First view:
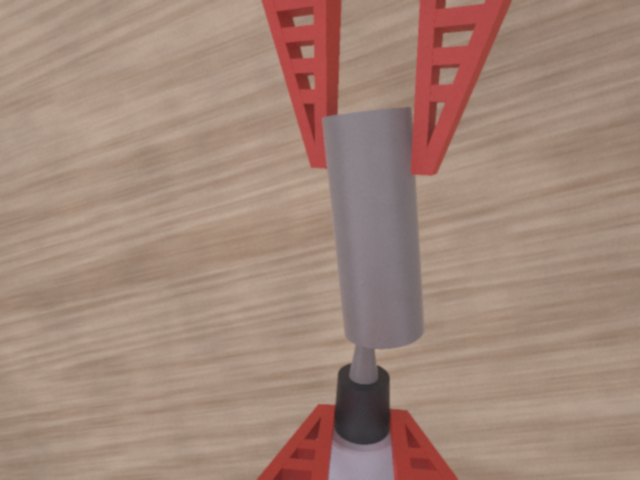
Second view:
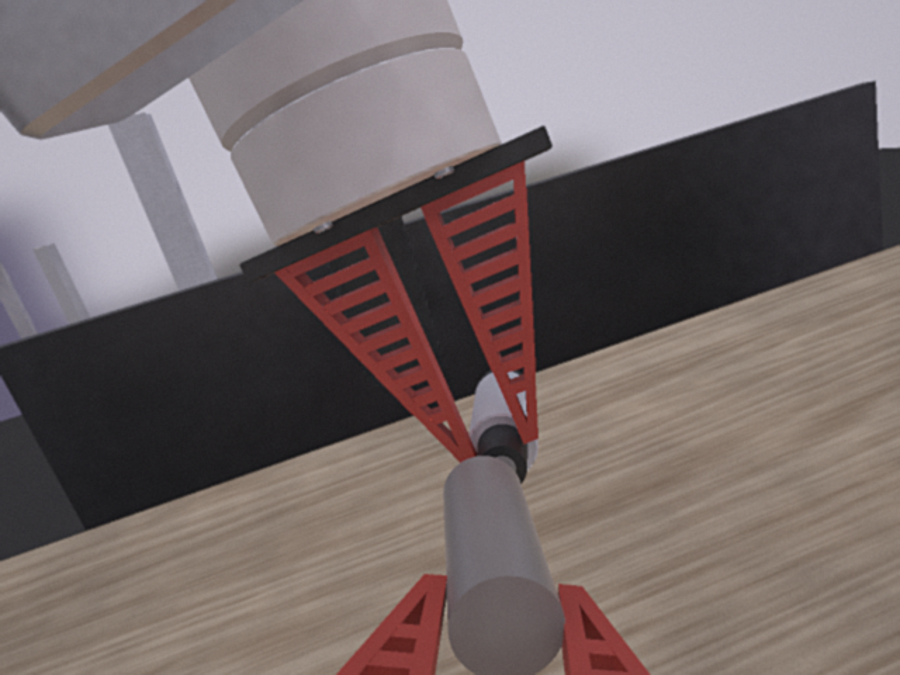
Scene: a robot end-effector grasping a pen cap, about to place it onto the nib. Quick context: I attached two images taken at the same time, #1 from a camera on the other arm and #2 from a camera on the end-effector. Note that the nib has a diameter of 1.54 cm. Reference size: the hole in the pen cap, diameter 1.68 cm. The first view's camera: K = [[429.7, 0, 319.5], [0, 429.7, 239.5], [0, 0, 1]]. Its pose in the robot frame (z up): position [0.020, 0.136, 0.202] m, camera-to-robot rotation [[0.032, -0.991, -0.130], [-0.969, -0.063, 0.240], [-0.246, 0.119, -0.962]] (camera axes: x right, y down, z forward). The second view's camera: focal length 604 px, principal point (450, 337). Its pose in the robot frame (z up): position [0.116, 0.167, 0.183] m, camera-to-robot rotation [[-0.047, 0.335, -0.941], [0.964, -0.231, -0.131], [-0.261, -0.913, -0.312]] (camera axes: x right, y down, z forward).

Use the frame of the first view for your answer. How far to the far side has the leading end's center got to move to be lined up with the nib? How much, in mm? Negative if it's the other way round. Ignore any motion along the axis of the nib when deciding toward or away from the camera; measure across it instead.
1.6
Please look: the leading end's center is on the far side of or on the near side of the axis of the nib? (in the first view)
Near side
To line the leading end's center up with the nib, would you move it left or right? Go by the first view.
Left
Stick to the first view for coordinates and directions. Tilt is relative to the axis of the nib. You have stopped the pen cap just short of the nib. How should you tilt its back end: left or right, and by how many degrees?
Right, 7°
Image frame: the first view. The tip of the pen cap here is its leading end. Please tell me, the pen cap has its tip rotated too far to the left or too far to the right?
Too far to the right.
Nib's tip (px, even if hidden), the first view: (365, 341)
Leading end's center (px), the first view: (383, 330)
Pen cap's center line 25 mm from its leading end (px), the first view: (376, 234)
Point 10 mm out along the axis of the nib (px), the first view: (366, 305)
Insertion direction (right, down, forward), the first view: [-0.01, 0.97, 0.26]
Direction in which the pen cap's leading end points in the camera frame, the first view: [0.11, 0.97, 0.23]
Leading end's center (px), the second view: (482, 492)
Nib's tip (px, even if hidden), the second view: (501, 485)
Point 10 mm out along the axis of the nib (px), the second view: (501, 504)
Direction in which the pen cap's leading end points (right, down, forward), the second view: [-0.03, -0.19, 0.98]
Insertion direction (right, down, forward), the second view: [0.09, -0.21, 0.97]
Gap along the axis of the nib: 4.2 mm
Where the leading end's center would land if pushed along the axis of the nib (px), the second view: (482, 485)
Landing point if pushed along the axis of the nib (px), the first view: (383, 345)
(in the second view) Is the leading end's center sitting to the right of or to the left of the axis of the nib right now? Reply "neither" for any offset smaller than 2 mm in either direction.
Left
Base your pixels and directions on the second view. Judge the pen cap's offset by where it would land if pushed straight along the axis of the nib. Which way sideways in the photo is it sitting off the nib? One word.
left
